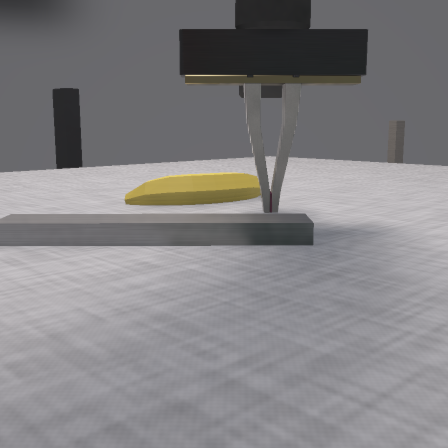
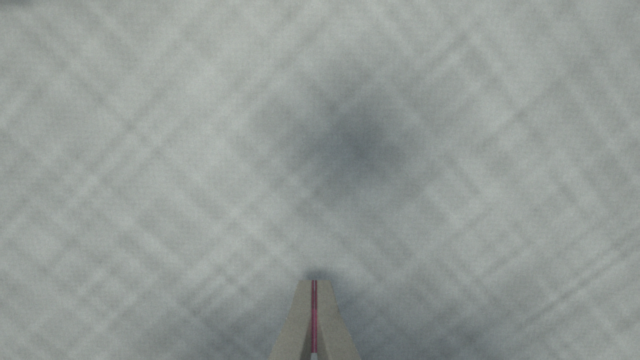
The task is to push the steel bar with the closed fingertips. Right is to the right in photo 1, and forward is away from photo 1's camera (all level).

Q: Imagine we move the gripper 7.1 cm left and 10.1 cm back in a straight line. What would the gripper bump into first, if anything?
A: The steel bar
